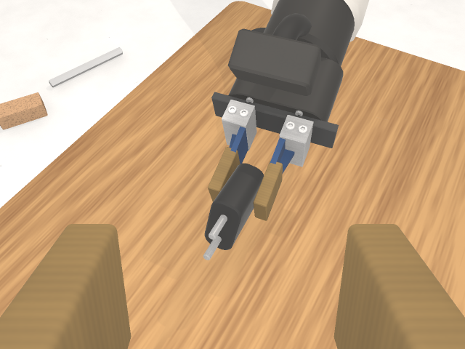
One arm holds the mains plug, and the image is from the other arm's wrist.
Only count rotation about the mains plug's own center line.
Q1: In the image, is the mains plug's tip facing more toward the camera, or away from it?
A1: toward

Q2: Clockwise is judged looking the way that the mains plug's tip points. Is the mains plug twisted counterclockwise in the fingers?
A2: yes
